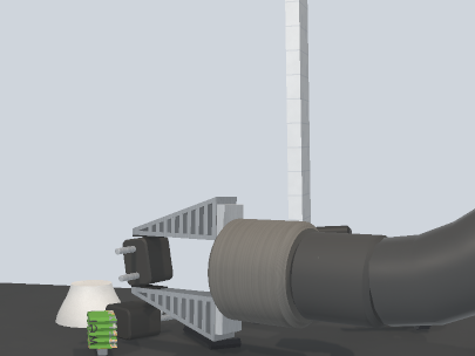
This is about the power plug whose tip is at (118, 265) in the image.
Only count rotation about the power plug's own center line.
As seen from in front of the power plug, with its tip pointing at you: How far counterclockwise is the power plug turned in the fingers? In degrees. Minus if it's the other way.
9
